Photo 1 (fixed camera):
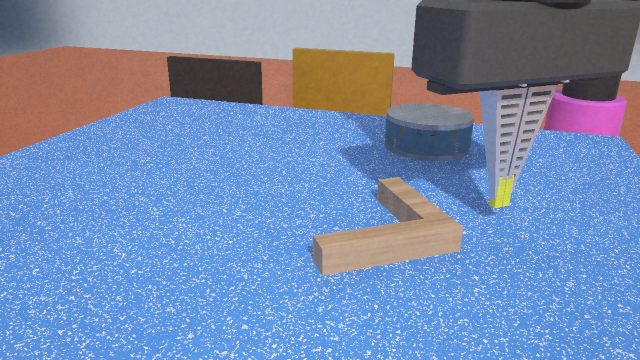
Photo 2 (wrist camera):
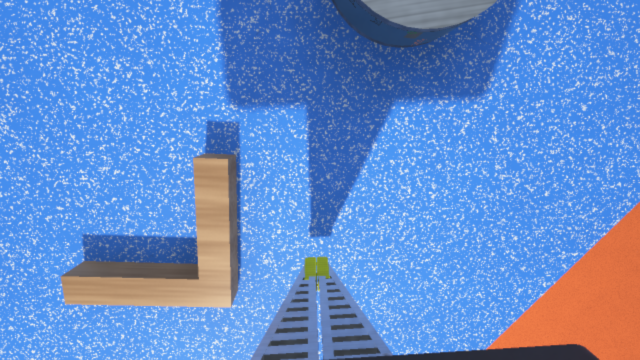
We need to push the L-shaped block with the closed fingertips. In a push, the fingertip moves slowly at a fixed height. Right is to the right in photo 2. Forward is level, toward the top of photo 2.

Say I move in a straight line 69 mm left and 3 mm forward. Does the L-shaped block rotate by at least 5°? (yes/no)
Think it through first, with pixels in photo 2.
The push goes from (316, 262) to (194, 260).
In photo 2, it goes mostly left.
The center of mass is at (181, 255). Projected to the push's height, it's at (178, 259).
The push's line passes through the center of mass.
Pushing left, through the center of mass, slides it with almost no turn.
Answer: no

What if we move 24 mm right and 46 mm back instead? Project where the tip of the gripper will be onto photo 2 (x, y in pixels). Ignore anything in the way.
(355, 330)

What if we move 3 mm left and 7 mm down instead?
(310, 256)

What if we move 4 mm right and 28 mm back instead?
(322, 304)
